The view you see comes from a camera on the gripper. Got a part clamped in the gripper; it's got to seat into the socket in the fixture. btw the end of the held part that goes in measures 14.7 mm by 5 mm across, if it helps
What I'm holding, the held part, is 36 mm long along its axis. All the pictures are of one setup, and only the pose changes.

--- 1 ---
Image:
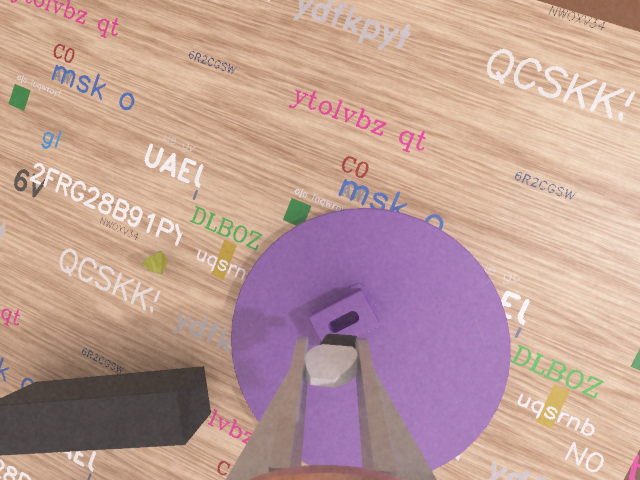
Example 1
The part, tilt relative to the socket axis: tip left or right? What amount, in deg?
6 degrees right
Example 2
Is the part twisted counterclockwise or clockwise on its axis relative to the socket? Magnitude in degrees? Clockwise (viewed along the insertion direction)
29 degrees clockwise
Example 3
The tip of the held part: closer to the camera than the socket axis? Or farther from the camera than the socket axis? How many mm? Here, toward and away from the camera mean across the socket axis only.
1.6 mm farther
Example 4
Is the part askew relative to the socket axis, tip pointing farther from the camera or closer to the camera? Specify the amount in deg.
1 degree closer
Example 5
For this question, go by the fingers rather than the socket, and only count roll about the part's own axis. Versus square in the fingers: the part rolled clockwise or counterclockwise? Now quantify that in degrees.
0 degrees
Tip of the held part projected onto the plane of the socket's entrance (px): [344, 325]

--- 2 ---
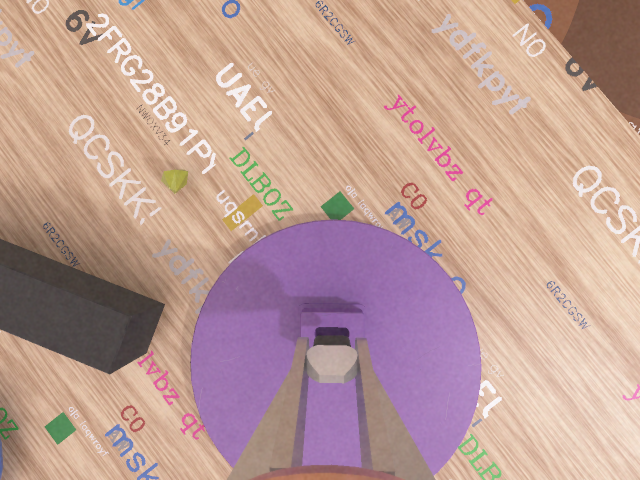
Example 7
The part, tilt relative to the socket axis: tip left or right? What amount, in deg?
0 degrees
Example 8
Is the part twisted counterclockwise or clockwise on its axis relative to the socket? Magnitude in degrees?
0 degrees
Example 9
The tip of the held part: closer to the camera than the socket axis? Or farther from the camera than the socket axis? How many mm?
0.0 mm
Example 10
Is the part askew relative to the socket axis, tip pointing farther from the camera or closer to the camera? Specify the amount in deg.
0 degrees
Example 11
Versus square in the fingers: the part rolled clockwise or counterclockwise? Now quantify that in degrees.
0 degrees
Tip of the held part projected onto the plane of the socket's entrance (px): [332, 333]
